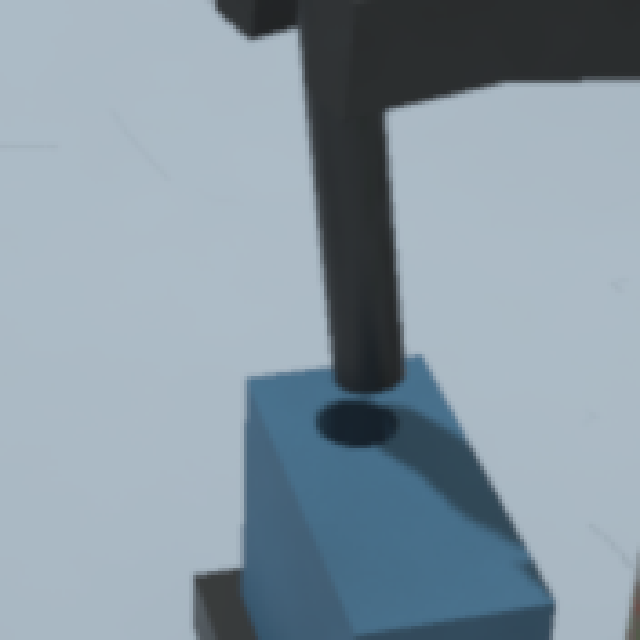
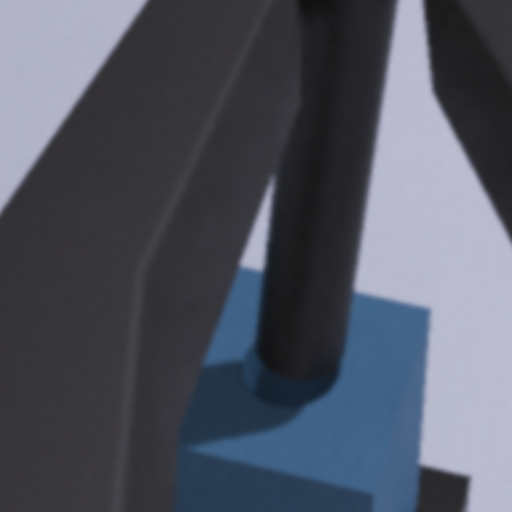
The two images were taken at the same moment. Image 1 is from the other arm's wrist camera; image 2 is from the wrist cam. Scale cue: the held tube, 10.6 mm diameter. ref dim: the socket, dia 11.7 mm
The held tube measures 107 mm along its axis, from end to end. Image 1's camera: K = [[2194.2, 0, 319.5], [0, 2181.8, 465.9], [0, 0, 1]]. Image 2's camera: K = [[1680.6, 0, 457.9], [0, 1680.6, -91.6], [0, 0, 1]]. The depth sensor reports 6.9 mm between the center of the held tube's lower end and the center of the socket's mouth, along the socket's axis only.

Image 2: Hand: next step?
Swing the held tube's back end 5° to the left and 5° nearer to the camera, pivoting on its tip. Shift the held tube 1.1 mm to the left and 2.6 mm further from the camera. Then guide it straight in.
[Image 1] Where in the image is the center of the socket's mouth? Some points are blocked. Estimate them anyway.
(356, 422)
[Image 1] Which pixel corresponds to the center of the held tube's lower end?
(369, 374)
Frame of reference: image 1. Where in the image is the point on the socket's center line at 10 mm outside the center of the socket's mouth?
(359, 365)
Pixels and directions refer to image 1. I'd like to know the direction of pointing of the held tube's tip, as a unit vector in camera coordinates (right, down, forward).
[0.09, 0.81, 0.59]
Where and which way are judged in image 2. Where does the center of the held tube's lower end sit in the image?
(300, 345)
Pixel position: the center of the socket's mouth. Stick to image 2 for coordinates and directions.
(290, 364)
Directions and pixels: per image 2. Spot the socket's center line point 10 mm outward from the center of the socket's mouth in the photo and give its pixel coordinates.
(290, 310)
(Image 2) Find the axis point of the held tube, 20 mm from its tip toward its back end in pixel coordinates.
(317, 218)
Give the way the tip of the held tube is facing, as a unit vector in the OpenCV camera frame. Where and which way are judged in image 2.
[-0.14, 0.84, 0.52]
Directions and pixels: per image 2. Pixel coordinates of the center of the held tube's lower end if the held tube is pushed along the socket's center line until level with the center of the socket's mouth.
(300, 382)
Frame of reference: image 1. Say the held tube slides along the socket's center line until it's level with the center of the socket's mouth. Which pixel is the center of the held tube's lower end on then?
(367, 413)
